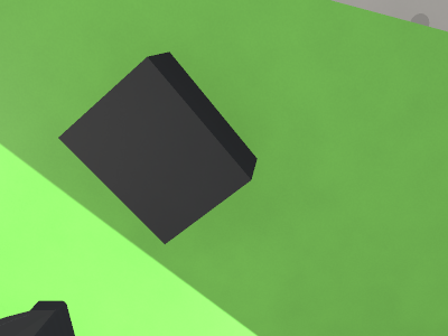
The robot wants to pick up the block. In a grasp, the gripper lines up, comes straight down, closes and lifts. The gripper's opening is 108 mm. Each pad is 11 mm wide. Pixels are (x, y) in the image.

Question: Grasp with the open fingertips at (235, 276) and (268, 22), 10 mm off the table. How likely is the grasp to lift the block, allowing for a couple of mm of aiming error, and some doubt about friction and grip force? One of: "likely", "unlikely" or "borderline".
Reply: unlikely
